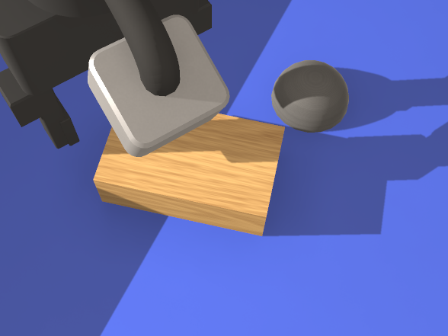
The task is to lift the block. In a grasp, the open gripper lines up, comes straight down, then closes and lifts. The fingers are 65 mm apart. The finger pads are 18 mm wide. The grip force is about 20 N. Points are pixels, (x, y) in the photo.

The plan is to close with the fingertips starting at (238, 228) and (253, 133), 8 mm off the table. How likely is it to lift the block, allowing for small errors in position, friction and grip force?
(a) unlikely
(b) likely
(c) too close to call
c
